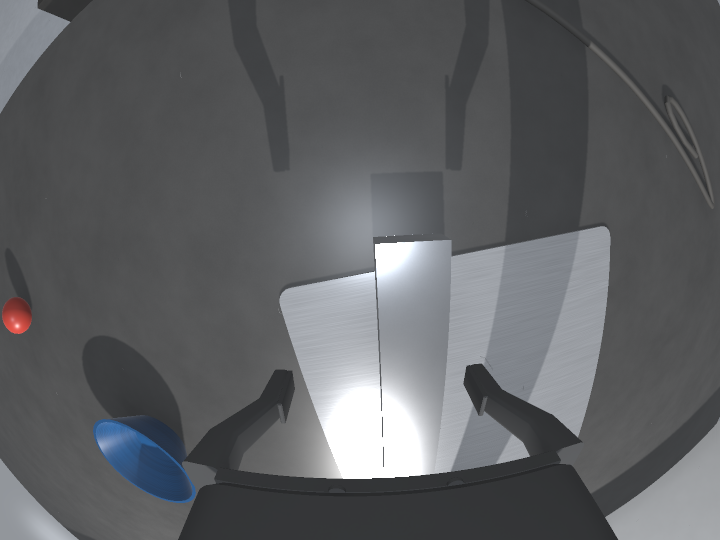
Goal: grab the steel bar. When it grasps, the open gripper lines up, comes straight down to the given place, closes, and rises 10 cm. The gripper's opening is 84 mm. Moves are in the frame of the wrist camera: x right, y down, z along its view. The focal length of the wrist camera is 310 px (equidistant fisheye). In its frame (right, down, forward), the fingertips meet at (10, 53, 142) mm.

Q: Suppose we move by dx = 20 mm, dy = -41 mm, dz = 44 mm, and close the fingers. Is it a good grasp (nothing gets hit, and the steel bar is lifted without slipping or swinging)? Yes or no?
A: No

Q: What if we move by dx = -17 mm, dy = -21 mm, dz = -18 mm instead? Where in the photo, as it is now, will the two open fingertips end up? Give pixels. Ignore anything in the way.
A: (245, 346) and (444, 344)

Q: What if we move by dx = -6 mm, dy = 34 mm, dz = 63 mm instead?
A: (305, 394) and (424, 391)
